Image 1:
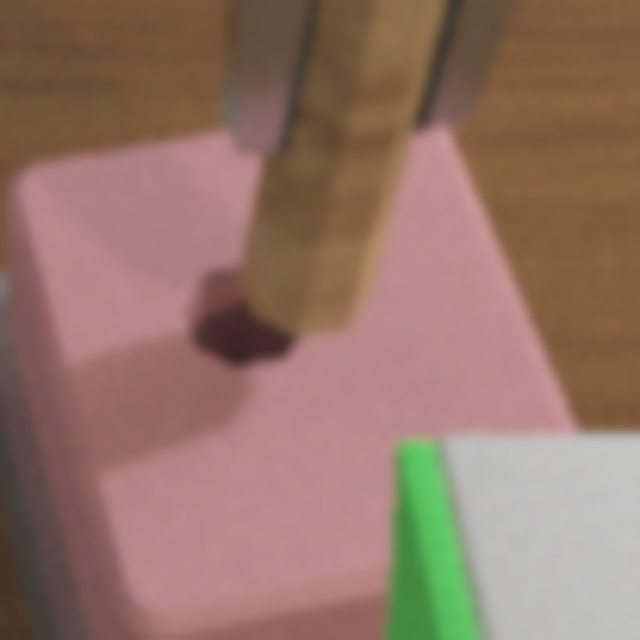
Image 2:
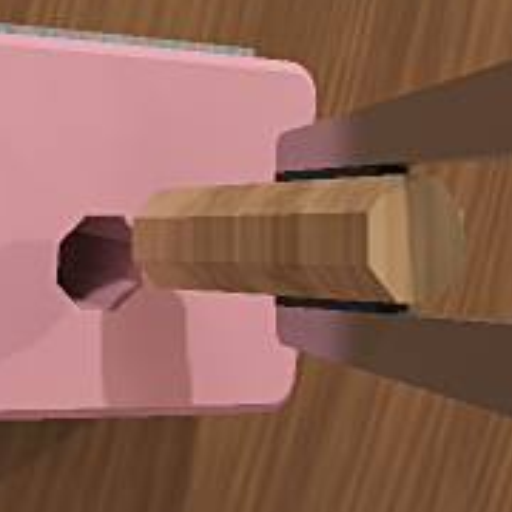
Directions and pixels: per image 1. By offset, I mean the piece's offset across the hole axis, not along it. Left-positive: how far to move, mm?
6.0 mm
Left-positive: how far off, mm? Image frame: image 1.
-6.0 mm
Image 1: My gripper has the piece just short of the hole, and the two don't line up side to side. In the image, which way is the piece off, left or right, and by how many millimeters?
Right, 6.0 mm
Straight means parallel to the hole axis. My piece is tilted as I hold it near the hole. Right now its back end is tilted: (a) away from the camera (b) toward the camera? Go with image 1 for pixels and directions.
a
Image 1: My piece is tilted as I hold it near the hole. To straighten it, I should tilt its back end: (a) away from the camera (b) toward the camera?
b
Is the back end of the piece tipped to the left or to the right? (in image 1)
right
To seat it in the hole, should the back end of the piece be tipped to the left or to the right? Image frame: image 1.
left
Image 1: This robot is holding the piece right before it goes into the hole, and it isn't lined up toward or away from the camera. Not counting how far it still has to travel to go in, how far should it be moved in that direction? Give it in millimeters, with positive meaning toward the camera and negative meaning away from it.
-3.4 mm
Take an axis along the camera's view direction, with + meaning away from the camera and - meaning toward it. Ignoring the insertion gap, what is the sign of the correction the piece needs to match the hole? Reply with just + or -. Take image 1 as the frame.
+
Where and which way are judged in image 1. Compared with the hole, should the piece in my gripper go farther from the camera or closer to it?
It should go farther from the camera.
